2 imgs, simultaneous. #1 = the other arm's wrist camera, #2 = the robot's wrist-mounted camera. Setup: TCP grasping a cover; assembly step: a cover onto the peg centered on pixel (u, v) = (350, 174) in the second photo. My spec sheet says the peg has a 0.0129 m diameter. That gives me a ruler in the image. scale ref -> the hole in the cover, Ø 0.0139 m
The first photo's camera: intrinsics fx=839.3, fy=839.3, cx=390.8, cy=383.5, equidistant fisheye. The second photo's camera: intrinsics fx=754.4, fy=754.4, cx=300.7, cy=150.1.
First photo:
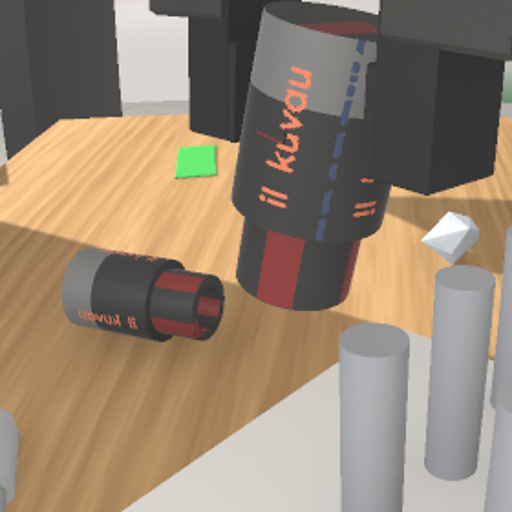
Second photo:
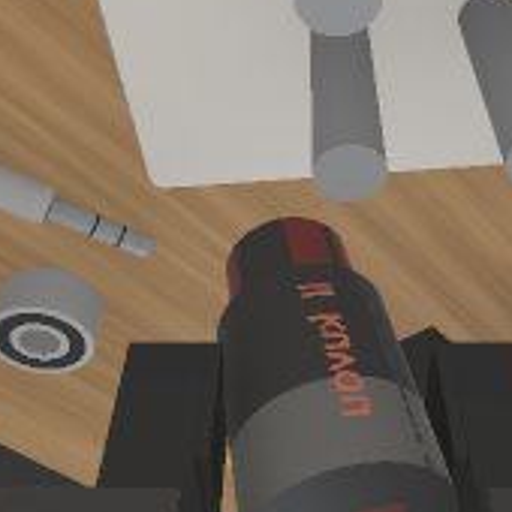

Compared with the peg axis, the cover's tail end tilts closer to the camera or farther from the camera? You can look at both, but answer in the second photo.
Closer
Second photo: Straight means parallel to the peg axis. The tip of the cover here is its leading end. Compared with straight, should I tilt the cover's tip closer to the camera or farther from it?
Closer to the camera.
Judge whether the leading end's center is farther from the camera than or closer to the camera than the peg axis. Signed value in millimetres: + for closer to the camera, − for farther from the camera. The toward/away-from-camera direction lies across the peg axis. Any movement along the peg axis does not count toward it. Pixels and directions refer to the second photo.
-9.4
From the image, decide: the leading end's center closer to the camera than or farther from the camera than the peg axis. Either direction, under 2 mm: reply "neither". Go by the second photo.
Farther
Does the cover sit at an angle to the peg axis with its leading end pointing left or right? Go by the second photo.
Left
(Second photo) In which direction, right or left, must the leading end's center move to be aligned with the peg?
Right
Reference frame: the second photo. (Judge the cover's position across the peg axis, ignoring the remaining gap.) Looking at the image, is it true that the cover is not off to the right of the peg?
Yes
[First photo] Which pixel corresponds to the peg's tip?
[374, 339]
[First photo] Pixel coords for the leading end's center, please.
[292, 281]
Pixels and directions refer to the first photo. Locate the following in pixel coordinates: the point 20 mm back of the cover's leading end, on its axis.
[313, 177]
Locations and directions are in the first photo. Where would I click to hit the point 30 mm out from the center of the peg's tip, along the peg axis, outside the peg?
[377, 182]
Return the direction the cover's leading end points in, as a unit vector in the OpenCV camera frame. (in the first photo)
[-0.22, 0.80, 0.55]
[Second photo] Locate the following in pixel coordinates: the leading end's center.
[286, 264]
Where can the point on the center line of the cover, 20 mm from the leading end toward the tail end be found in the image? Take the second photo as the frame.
[308, 355]
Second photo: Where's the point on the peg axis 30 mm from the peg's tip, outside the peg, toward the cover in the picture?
[361, 314]
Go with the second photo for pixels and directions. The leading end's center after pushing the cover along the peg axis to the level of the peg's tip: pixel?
[287, 215]
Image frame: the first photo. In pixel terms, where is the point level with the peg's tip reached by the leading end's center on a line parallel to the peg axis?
[294, 339]
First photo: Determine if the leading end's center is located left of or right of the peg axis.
Left
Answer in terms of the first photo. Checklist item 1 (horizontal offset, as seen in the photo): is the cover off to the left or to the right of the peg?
Left
